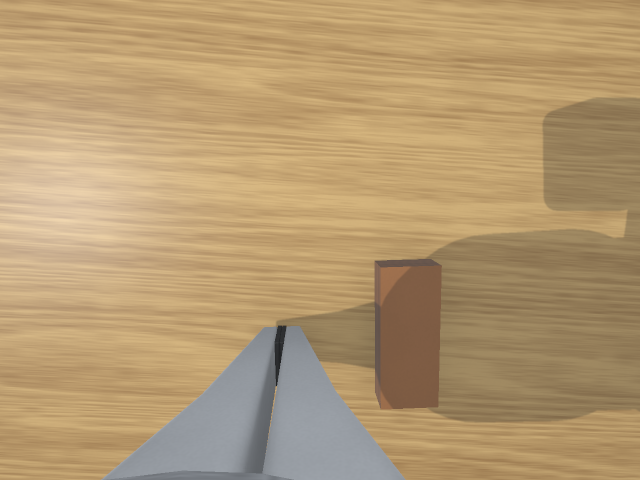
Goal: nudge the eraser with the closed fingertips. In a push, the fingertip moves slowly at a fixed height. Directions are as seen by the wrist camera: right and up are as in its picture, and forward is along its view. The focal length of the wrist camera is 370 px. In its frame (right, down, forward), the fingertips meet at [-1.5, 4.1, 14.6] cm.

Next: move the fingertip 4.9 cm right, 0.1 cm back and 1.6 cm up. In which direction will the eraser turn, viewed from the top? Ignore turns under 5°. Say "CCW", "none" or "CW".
CW

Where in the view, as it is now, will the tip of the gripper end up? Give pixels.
[408, 303]

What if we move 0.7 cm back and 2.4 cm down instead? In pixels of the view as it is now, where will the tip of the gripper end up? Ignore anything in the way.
[280, 414]
